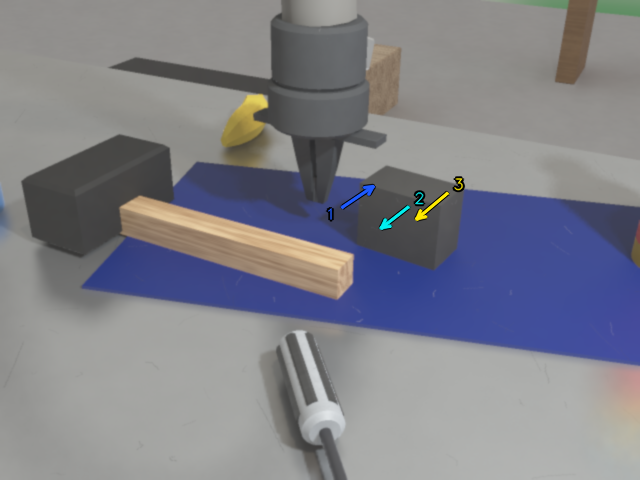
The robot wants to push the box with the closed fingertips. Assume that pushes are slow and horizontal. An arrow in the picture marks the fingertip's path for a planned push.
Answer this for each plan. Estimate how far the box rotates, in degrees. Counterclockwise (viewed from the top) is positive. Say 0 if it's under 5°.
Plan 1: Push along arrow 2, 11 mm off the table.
22
